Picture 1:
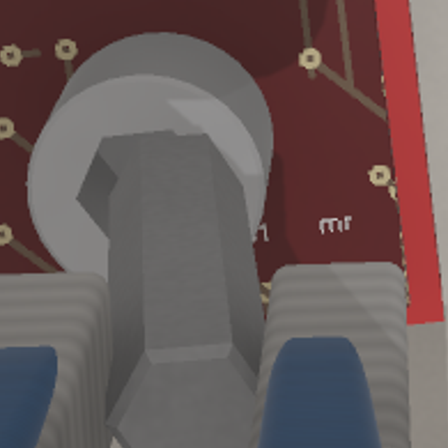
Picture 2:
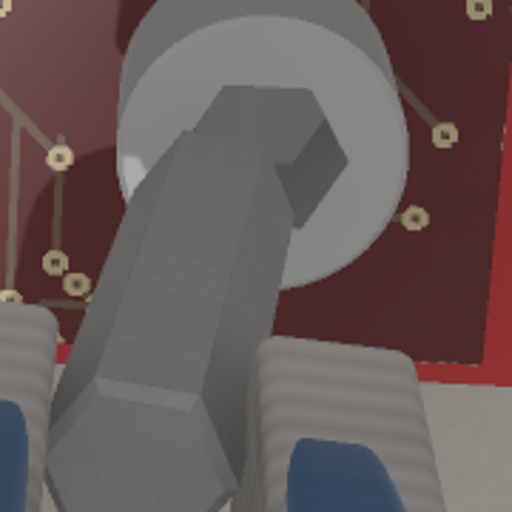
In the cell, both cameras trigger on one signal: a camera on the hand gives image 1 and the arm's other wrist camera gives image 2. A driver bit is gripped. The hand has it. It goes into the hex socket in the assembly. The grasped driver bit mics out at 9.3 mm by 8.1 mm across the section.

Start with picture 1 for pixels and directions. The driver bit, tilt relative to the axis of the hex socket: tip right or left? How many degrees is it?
Left, 7 degrees
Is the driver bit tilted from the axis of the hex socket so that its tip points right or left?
Left
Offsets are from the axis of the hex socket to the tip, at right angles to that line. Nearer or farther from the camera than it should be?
nearer
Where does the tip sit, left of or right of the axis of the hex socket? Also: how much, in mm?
Right, 2.0 mm
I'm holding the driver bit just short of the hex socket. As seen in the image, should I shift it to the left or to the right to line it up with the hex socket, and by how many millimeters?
To the left, 2.0 mm
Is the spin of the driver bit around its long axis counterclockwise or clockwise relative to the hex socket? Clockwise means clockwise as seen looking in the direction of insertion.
Clockwise
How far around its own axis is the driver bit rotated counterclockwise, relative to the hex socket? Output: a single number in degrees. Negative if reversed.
-5
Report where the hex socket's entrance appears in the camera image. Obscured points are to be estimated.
[145, 191]
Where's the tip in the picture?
[176, 187]
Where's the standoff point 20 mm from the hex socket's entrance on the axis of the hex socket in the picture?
[110, 296]
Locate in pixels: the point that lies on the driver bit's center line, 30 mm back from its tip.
[189, 368]
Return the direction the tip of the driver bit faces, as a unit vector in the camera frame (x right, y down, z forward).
[-0.13, -0.21, 0.97]
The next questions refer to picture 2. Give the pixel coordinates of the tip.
[215, 199]
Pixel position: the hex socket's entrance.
[262, 157]
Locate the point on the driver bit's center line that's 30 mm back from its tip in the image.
[152, 412]
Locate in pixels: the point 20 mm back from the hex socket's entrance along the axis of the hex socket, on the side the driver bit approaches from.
[276, 292]
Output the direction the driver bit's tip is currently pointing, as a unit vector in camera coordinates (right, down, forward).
[0.12, -0.24, 0.96]
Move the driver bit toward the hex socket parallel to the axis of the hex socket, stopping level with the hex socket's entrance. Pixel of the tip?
[214, 175]
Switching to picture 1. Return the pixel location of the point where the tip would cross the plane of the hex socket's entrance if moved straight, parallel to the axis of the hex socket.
[181, 170]
